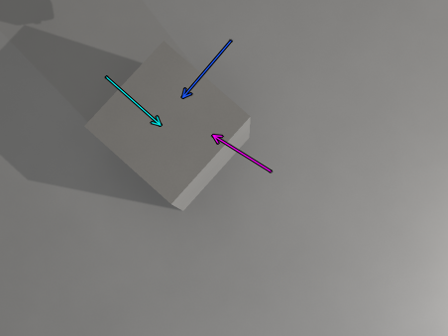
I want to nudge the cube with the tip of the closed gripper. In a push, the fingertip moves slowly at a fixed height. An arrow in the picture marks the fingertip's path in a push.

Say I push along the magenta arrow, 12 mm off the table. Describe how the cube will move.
It slides, and turns counterclockwise by about 15° (seen from above).
